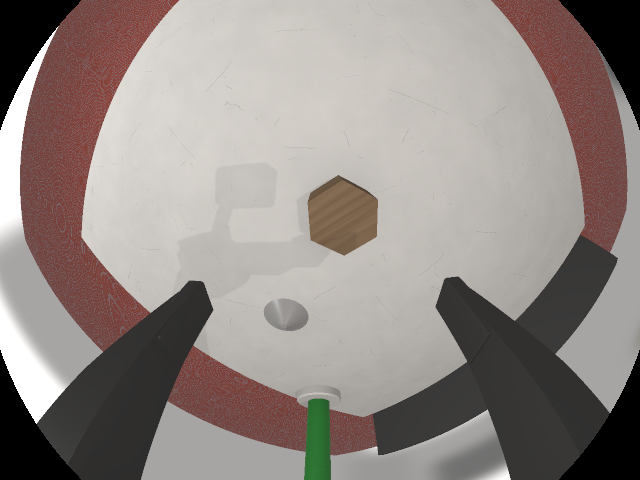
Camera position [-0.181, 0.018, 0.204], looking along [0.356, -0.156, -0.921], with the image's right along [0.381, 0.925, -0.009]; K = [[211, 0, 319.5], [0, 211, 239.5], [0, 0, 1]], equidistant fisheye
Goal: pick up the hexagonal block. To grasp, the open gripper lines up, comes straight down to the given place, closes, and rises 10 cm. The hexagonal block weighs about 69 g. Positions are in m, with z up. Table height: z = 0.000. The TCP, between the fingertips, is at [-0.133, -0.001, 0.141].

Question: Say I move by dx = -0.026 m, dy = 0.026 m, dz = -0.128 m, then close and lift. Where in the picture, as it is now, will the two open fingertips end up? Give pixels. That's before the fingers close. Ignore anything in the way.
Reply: [285, 177] and [391, 177]

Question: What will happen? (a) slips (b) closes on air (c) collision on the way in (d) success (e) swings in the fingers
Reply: a

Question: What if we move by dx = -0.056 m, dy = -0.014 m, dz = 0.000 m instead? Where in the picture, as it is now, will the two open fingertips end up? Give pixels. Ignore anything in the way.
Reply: [127, 195] and [373, 172]

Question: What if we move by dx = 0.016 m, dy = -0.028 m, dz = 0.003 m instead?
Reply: [189, 335] and [387, 344]
